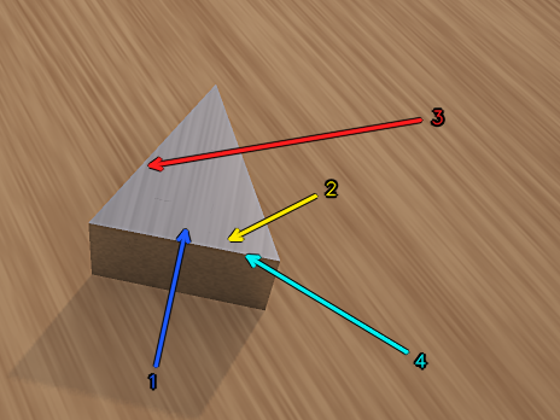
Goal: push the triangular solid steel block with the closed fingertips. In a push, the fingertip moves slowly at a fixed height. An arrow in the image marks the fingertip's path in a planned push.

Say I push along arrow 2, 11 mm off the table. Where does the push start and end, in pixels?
From [315, 196] to [230, 239]

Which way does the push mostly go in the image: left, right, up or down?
left

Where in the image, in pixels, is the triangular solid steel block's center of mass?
[191, 210]

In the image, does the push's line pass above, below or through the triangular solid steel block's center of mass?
Below it

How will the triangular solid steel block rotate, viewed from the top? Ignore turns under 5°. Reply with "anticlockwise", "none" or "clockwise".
clockwise
